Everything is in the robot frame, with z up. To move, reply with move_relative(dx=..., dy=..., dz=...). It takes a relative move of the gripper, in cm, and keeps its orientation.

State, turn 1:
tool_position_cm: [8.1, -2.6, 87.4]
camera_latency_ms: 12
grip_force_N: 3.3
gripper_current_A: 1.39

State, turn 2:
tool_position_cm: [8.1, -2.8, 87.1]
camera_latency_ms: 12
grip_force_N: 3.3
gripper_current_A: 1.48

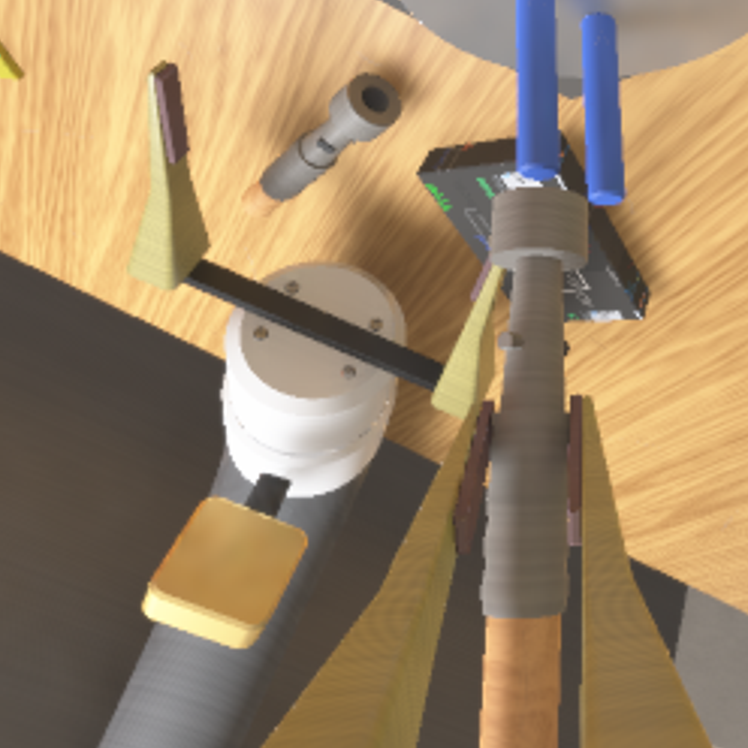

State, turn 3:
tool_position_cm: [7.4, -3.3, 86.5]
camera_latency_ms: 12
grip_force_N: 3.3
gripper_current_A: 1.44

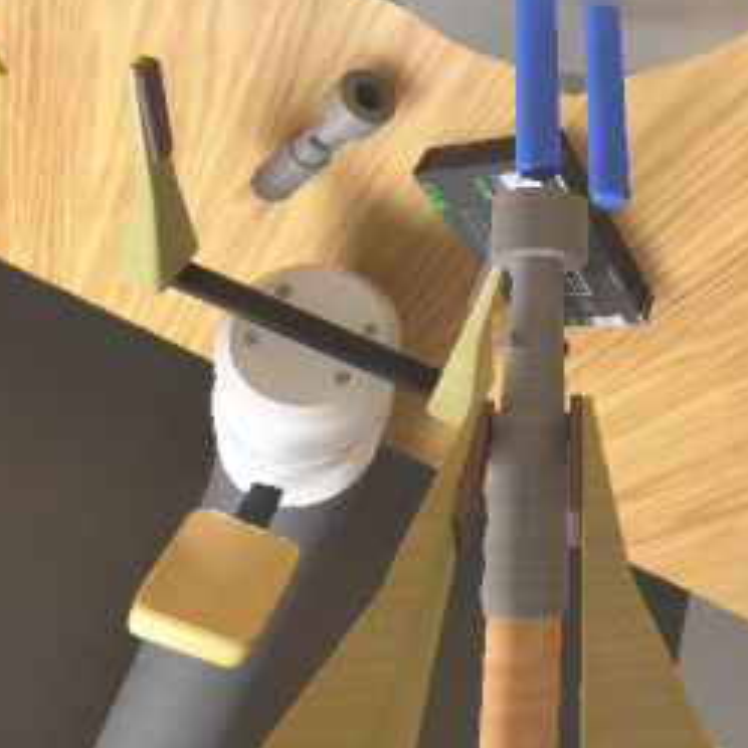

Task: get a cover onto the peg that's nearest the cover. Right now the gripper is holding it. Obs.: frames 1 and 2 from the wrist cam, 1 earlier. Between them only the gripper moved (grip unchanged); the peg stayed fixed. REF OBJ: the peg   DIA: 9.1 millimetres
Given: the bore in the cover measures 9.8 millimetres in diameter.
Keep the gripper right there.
move_relative(dx=0.0, dy=0.0, dz=0.0)

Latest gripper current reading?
1.44 A
